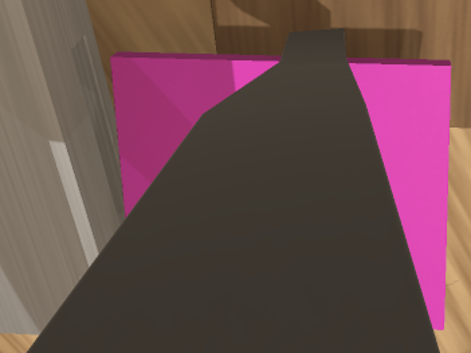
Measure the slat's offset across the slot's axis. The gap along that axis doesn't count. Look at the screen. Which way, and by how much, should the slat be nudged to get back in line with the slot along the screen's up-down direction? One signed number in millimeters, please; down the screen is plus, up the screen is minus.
-5.0 mm

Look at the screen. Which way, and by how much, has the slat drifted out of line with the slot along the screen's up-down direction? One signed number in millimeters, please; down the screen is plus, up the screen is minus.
+5.0 mm

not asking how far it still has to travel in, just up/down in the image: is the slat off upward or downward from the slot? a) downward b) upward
a

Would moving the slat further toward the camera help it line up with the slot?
No

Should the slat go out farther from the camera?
Yes

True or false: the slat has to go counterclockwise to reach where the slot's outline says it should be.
True.

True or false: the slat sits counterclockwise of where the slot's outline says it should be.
False.
